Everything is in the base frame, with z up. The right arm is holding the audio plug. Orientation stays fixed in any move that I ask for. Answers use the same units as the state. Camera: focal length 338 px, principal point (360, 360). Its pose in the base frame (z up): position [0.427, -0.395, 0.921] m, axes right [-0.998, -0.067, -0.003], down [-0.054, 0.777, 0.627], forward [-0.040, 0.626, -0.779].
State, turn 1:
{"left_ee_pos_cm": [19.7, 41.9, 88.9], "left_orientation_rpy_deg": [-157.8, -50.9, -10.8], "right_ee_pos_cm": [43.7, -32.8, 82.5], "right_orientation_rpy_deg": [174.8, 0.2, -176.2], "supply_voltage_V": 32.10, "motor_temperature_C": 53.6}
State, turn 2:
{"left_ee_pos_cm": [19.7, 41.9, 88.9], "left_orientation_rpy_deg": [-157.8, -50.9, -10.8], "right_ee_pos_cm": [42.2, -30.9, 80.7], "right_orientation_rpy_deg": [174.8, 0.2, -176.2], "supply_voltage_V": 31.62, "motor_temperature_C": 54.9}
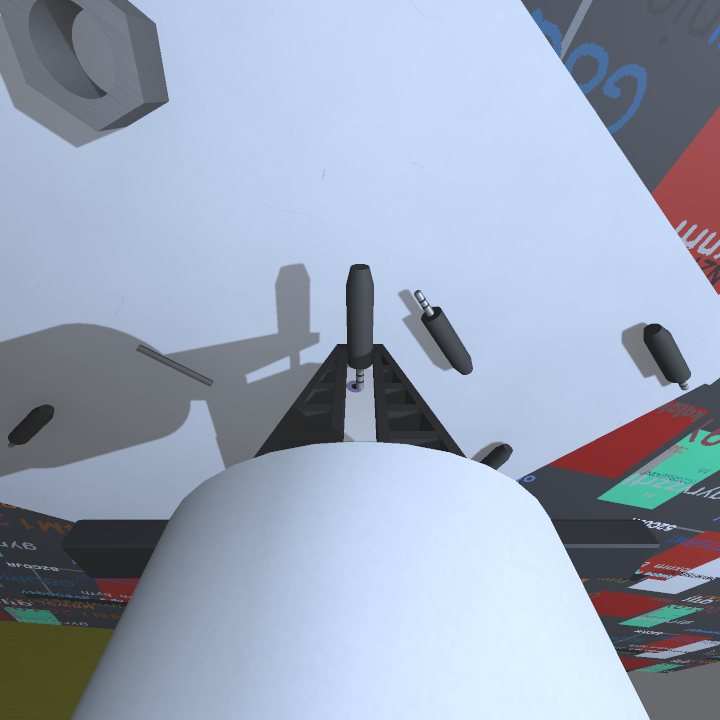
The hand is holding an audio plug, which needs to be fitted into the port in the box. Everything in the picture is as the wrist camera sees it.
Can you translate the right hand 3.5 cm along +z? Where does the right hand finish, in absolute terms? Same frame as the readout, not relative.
[42.2, -30.9, 84.2]
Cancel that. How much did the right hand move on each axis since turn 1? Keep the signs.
[-1.5, 1.9, -1.8]
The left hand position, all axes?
[19.7, 41.9, 88.9]
